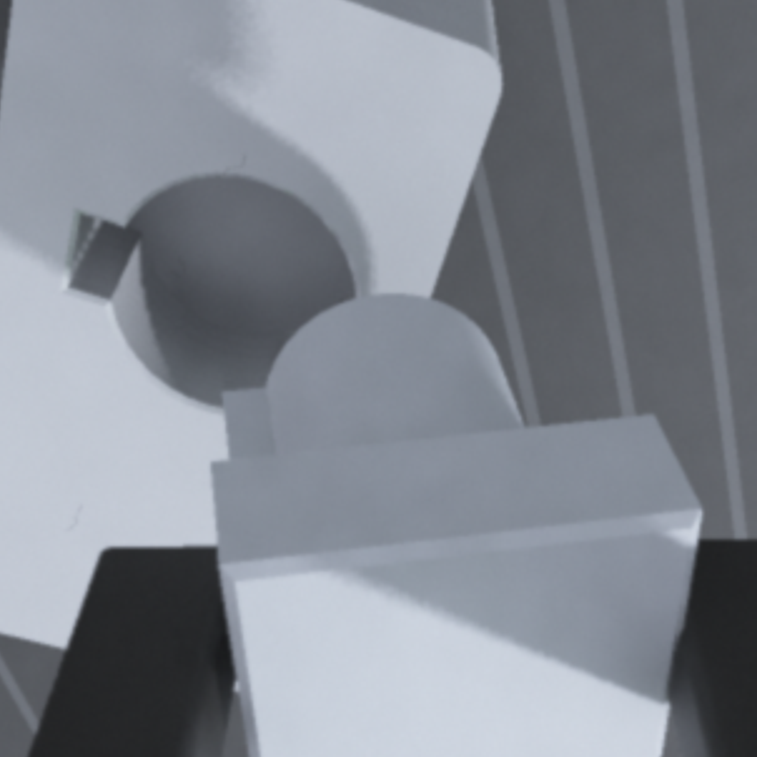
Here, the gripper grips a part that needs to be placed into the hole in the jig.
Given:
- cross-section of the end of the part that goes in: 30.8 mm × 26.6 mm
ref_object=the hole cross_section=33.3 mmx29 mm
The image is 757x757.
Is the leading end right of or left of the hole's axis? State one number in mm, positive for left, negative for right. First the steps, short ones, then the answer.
Leading end at (384, 402), hole at (232, 302)
Gap along the axis ≈ 15.5 mm
Pushed straight in, it lands at (389, 341)
Its miss has a component of 160.7 px right
Scale that way ≈ 8.51 px/mm
Offset = 160.7 / 8.51 = 18.9 mm
Answer: -18.9

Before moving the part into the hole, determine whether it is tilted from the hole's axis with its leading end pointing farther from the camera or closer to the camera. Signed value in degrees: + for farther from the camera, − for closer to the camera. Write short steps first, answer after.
Leading end at (384, 402)
30 mm back along its center line: (430, 577)
If it were straight, that would be at (374, 555)
The difference has a component of 15.0 px farther from the camera
At about 8.84 px/mm, that's 15.0 / 8.84 = 1.7 mm
Its rear end leans asin(1.7 / 30) = 3° that way, so its leading end points closer to the camera
Answer: -3

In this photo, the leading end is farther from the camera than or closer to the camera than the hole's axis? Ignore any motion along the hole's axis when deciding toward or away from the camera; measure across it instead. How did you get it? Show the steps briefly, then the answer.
Leading end at (384, 402), hole at (232, 302)
Gap along the axis ≈ 15.5 mm
Pushed straight in, it lands at (389, 341)
Its miss has a component of 6.7 px farther from the camera
Scale that way ≈ 7.84 px/mm
Offset = 6.7 / 7.84 = 0.9 mm
Answer: Farther

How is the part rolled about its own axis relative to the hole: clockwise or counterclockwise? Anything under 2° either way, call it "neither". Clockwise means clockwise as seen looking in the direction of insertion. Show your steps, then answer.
Across its leading end, its midline runs from (245, 416) to (521, 388)
Matched to the hole, that would run from (248, 375) to (512, 427)
So it's rolled about 19° counterclockwise
Answer: Counterclockwise
